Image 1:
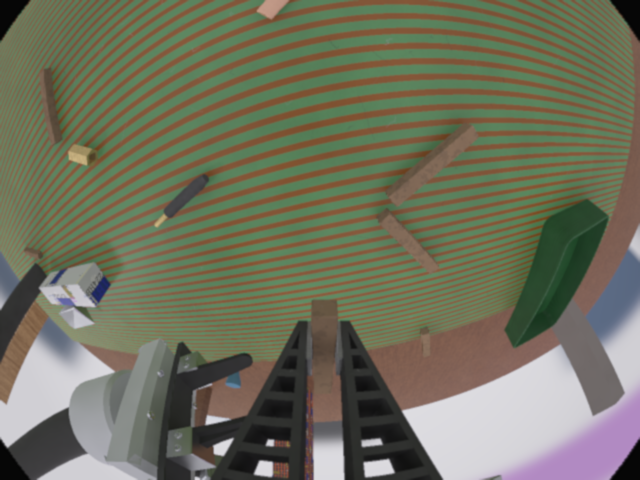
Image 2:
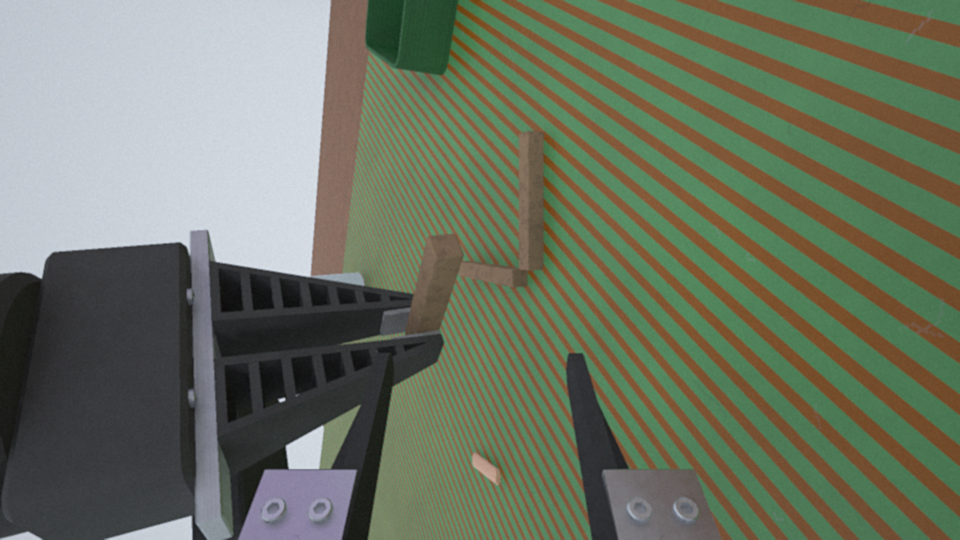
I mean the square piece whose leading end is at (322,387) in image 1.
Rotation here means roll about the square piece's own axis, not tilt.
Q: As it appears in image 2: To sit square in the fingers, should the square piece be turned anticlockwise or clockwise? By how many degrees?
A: 0 degrees
